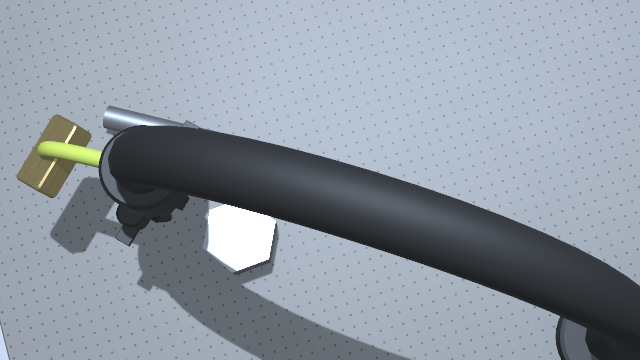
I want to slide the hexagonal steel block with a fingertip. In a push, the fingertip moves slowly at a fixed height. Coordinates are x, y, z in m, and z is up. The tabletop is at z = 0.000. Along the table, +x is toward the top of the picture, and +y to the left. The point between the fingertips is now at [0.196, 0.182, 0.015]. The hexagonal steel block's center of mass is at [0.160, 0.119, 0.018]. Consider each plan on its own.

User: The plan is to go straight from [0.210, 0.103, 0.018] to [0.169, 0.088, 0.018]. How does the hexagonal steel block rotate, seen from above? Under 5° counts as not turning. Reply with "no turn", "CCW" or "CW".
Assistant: CW

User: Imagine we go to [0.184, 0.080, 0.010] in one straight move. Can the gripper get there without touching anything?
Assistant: No

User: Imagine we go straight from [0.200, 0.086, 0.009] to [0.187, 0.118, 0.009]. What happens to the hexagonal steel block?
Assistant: It slides, and turns counterclockwise by about 20° (seen from above).

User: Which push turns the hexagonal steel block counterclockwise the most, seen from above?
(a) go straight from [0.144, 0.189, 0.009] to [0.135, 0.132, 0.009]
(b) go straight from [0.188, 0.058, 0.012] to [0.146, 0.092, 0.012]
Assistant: (a)

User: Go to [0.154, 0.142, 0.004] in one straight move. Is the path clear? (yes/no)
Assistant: no

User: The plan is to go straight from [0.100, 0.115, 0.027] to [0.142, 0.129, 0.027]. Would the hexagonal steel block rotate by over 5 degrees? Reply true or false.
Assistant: true

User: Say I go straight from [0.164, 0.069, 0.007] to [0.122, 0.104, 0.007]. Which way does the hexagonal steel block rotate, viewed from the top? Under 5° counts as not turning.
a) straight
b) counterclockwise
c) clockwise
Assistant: c
